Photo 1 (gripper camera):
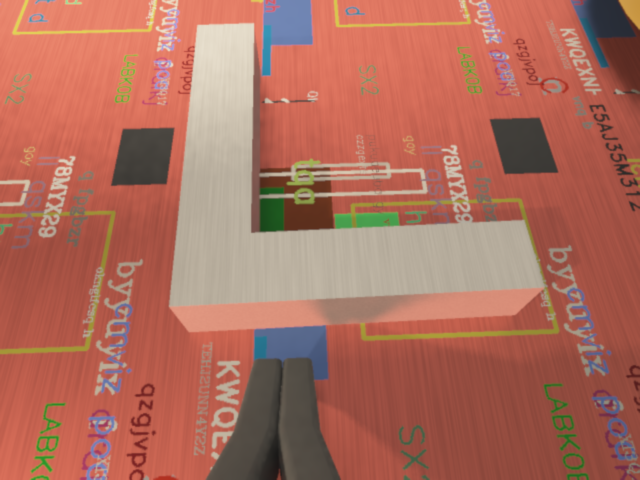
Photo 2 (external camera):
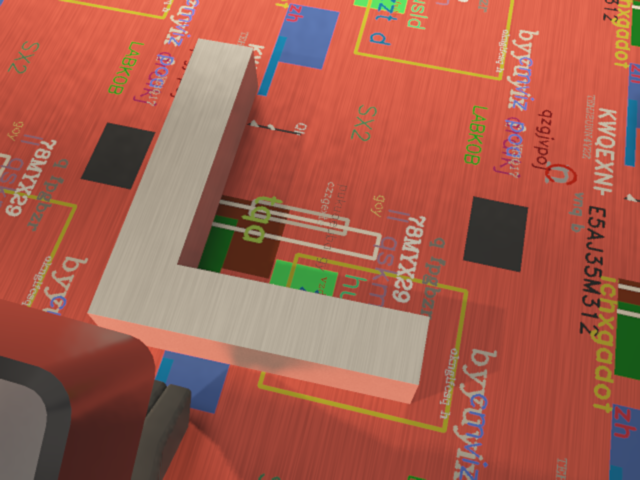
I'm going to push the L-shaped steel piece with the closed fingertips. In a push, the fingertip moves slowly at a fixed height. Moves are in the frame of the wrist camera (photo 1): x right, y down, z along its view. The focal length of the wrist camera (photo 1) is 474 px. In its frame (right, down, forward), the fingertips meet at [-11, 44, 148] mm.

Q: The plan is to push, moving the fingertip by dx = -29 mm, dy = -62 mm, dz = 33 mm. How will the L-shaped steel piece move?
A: It slides, and turns clockwise by about 20° (seen from above).

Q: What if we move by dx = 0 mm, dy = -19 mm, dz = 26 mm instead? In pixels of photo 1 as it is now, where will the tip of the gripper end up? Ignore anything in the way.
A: [289, 308]

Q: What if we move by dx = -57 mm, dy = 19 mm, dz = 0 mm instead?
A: [101, 441]
